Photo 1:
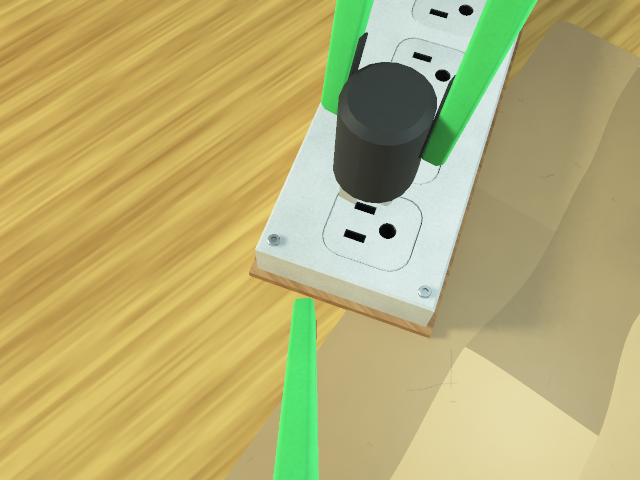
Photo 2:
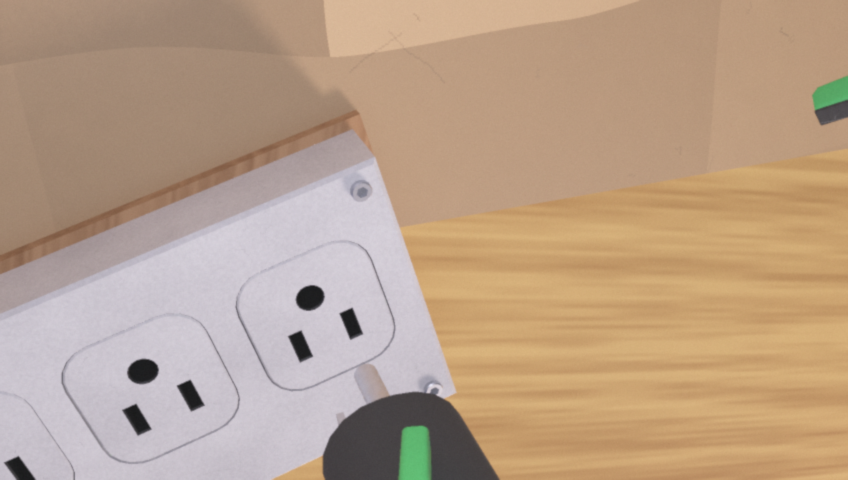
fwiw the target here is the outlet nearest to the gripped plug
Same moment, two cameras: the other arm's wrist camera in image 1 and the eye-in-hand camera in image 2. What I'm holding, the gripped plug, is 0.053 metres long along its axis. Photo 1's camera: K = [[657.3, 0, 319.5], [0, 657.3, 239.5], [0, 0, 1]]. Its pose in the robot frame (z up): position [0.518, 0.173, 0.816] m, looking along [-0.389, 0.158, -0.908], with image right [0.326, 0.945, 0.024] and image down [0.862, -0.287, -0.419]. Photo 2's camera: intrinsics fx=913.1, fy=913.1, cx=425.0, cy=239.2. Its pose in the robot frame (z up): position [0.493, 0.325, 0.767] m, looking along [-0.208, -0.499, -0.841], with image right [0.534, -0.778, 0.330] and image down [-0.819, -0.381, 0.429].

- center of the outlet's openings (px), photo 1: [372, 226]
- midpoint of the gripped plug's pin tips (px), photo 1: [370, 192]
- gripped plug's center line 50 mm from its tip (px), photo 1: [387, 103]
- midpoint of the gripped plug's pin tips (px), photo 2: [368, 395]
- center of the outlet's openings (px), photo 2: [318, 318]
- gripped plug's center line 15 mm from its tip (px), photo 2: [389, 440]
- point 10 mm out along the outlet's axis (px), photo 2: [329, 341]
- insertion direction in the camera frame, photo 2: [-0.33, -0.43, 0.84]
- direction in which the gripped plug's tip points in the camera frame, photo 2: [-0.33, -0.43, 0.84]
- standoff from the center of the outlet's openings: 28.8 mm
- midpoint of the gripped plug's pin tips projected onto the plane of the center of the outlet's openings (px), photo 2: [333, 323]
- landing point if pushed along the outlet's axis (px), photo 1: [363, 229]
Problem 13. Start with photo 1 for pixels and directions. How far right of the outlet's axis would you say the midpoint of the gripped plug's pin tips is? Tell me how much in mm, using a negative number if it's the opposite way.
-3.4
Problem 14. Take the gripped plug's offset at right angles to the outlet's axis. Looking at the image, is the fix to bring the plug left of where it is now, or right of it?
The fix is to bring it right.
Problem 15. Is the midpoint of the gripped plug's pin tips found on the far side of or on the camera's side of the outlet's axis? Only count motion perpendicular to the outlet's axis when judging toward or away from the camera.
camera's side
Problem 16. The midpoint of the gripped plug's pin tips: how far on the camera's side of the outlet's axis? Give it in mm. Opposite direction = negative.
2.1
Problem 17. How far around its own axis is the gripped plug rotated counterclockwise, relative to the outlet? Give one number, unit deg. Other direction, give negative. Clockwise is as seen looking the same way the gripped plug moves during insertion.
-11
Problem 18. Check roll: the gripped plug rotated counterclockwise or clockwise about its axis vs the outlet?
clockwise
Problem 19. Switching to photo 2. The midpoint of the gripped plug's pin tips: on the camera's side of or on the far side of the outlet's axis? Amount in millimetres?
far side, 3.2 mm
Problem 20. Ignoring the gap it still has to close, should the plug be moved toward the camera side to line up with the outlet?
Yes
